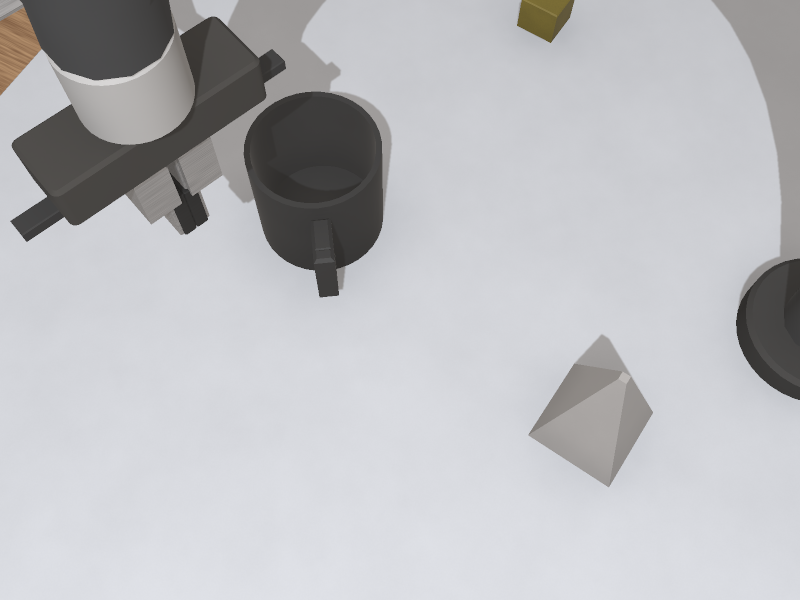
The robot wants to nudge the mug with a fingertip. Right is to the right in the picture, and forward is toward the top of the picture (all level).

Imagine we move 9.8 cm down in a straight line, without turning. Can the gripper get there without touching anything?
Yes
